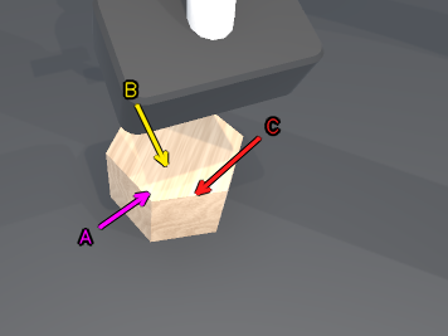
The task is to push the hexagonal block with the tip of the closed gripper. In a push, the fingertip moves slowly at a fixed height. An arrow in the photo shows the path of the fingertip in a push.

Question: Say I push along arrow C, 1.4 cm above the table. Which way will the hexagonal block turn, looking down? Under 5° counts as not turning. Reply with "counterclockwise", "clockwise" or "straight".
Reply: clockwise
